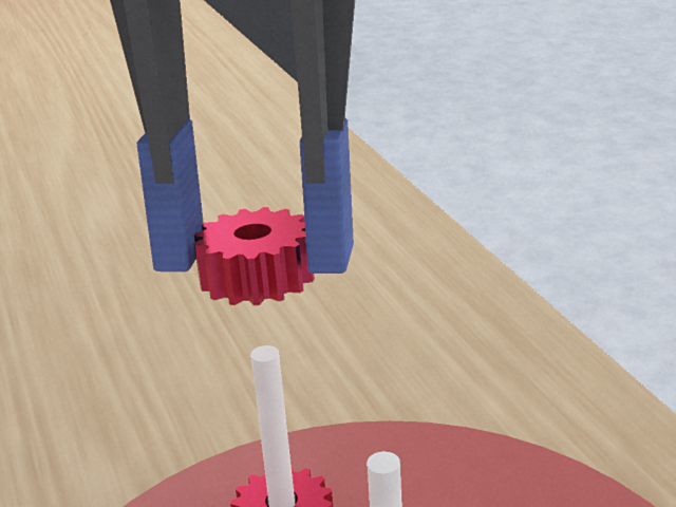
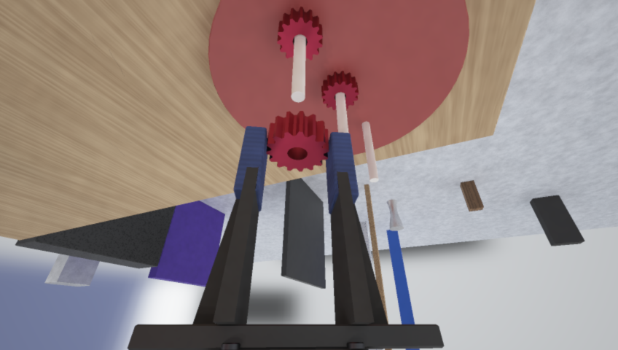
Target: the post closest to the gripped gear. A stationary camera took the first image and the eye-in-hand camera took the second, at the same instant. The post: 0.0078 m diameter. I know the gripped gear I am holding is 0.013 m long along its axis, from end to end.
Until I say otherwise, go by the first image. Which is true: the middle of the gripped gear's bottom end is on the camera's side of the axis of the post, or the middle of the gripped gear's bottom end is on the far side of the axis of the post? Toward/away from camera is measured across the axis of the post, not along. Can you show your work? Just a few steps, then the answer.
The first image: leading end at [257, 277], post at [264, 353]
The second image: leading end at [298, 133], post at [298, 96]
Let g be the gap along the axis, d the offset away from the first image's camera, and s the offset to the right in the first image
s ≈ 0.5 mm
In the first image it looks 20.1 mm out along the axis: 0.83 g + 0.56 d = 20.1
In the second image it looks 18.0 mm out along the axis: 0.66 g - 0.73 d - 0.16 s = 18.0
Solving: g = 25.4 mm, d = -1.8 mm
Answer: camera's side
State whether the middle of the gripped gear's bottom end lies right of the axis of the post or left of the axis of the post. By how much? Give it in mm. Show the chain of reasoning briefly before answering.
Leading end at [257, 277], post at [264, 353]
Gap along the axis ≈ 25.4 mm
Pushed straight on, it lands at [266, 356]
Its miss has a component of 1.7 px right
Scale that way ≈ 3.64 px/mm
Offset = 1.7 / 3.64 = 0.5 mm
Answer: right, 0.5 mm
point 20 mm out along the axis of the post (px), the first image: [257, 291]
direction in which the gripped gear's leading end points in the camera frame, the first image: [0.07, 0.90, 0.44]
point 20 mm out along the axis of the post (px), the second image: [297, 123]
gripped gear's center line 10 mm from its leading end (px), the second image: [297, 148]
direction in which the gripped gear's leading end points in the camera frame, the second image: [0.01, -0.84, 0.55]
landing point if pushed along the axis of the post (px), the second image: [299, 99]
